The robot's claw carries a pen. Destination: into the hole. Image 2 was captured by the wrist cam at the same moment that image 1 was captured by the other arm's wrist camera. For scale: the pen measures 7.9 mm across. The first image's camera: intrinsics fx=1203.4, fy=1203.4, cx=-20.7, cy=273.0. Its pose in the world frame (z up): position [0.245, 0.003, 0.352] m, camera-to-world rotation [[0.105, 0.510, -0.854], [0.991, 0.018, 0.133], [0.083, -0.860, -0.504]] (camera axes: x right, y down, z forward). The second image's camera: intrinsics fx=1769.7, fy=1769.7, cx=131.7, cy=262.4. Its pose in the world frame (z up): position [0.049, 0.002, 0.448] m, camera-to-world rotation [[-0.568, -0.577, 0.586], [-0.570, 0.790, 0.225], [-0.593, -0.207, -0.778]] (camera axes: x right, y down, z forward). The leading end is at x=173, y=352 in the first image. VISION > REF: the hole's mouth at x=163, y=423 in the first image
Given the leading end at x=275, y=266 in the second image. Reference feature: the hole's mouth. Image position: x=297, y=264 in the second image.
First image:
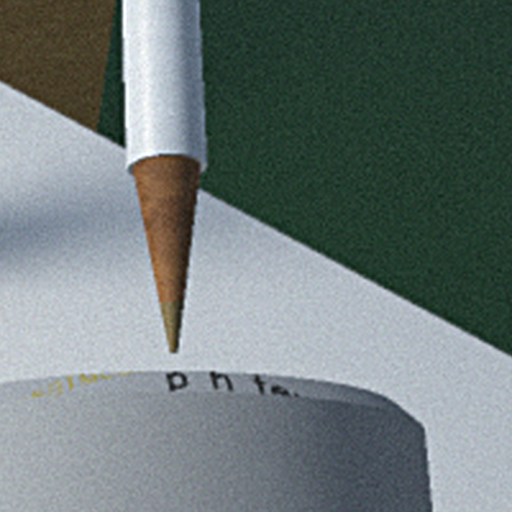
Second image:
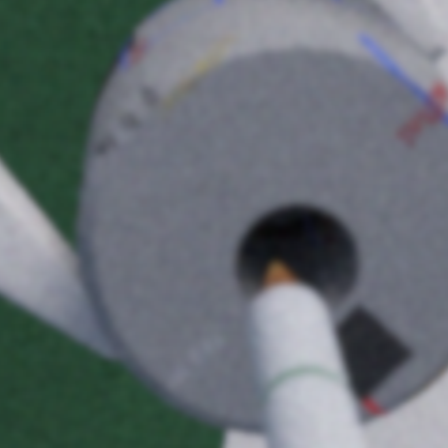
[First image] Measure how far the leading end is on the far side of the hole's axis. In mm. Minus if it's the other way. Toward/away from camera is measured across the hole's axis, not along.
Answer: -3.3
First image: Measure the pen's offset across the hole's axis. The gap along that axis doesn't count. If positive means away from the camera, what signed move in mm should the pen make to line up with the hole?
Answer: +3.3 mm
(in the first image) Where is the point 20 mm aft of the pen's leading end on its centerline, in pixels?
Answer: x=166, y=156
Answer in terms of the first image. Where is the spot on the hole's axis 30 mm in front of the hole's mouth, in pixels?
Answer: x=154, y=137
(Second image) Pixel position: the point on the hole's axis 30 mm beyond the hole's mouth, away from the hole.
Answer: x=323, y=361
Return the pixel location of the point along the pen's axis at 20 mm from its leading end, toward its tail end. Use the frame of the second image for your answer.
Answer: x=288, y=327
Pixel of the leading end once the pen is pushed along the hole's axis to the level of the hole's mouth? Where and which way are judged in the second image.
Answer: x=271, y=248
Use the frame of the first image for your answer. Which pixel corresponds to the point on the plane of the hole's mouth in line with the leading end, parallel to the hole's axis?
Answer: x=176, y=417
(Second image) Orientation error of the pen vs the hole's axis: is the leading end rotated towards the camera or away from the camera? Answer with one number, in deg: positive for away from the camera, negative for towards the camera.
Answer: 1
